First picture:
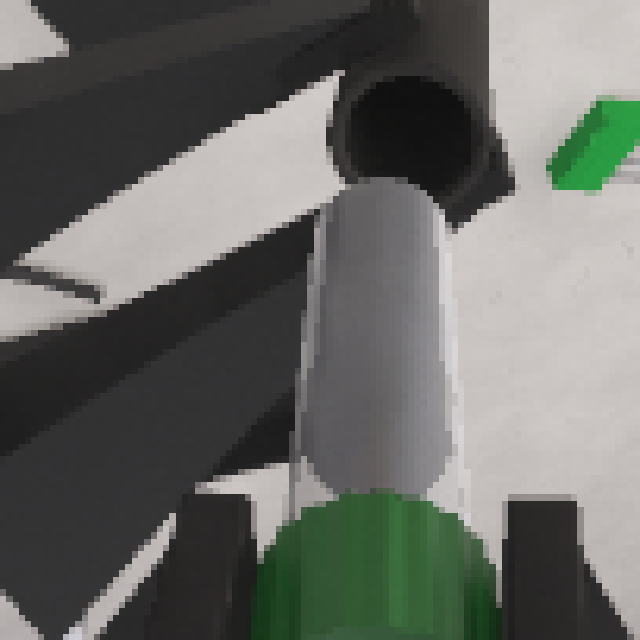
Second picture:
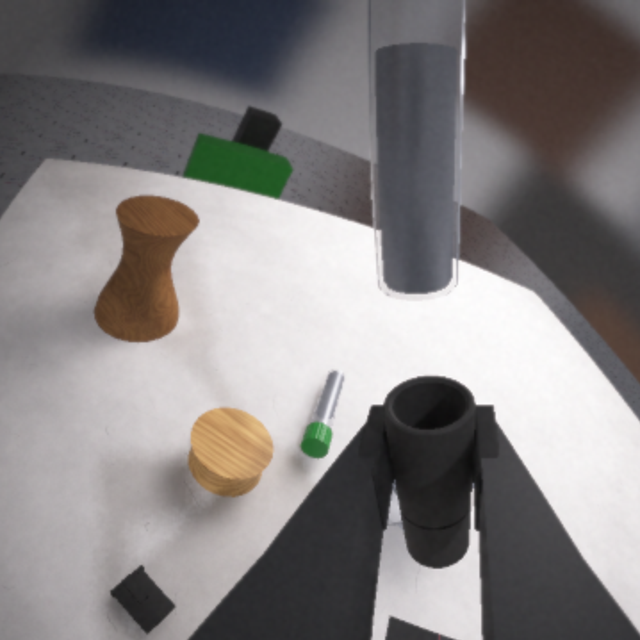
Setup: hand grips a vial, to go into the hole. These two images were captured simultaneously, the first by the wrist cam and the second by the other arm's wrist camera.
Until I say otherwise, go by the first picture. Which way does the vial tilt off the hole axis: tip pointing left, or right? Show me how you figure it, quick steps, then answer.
Tip at (381, 235)
50 mm back along its center line: (377, 508)
If it were straight, that would be at (345, 510)
The difference has a component of 30.9 px right
At about 12.7 px/mm, that's 30.9 / 12.7 = 2.4 mm
Its rear end leans asin(2.4 / 50) = 3° that way, so its tip points left
Answer: Left

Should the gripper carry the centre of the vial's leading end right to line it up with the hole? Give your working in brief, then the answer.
Tip at (381, 235), hole at (409, 140)
Gap along the axis ≈ 27.9 mm
Pushed straight in, it lands at (394, 140)
Its miss has a component of 14.3 px left
Scale that way ≈ 8.1 px/mm
Offset = 14.3 / 8.1 = 1.8 mm
Answer: Yes
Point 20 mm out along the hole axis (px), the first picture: (401, 205)
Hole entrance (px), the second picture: (429, 401)
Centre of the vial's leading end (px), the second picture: (418, 287)
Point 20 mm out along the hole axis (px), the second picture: (424, 320)
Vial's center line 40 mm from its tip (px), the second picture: (416, 58)
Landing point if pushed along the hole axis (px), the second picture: (424, 406)
